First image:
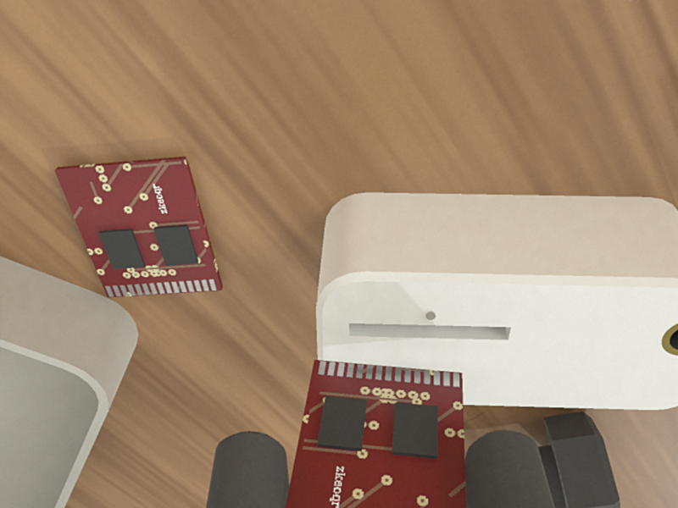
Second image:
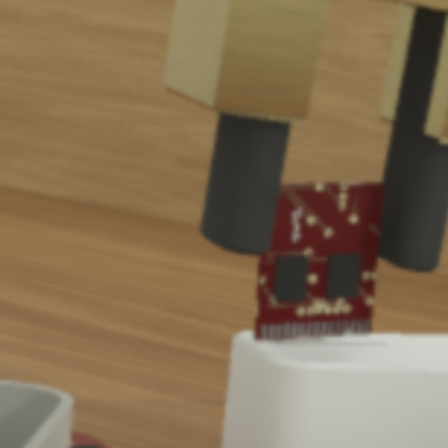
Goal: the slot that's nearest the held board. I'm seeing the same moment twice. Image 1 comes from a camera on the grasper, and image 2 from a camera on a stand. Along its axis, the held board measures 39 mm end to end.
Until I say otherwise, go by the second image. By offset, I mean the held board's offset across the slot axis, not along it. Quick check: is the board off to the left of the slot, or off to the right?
It's off to the left.
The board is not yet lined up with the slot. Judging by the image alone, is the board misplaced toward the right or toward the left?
Toward the left
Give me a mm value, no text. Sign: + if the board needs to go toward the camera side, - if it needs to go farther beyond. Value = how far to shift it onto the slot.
-10.7
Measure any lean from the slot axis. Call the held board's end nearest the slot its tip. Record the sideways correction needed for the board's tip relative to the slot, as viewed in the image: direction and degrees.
Left, 2°
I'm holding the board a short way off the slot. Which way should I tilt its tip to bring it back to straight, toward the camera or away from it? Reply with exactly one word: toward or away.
toward
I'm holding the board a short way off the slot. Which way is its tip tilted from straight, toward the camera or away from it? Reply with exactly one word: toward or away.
away
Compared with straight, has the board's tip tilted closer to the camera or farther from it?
Farther from the camera.
